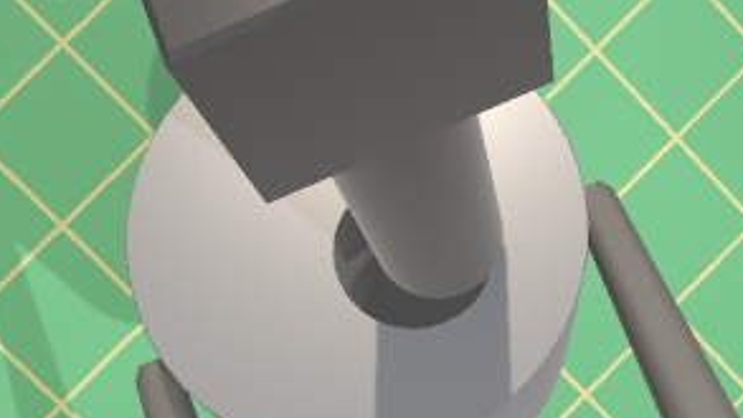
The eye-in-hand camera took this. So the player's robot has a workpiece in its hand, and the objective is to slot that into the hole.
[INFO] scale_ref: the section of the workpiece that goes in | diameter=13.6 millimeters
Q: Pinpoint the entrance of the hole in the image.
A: x=412, y=249

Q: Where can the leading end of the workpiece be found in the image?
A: x=438, y=234

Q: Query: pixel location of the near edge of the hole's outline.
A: x=425, y=327

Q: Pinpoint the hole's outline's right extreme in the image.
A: x=492, y=236

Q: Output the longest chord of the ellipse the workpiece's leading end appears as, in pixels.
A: 130 px

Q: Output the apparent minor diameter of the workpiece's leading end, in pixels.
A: 124 px

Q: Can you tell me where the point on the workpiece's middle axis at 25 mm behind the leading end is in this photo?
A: x=407, y=155

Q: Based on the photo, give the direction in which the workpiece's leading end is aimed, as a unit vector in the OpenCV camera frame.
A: [0.19, 0.36, 0.92]

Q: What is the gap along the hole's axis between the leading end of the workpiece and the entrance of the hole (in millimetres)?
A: 3.1 mm

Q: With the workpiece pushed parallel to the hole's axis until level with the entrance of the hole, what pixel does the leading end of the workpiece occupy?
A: x=439, y=242

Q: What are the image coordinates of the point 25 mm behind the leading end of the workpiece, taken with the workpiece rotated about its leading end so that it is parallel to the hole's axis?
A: x=427, y=154

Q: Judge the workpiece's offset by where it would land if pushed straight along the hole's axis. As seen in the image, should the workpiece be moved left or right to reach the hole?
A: Left

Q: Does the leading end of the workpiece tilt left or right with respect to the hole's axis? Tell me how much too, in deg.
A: Right, 4 degrees

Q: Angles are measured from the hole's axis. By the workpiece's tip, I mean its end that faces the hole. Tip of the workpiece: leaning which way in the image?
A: Right
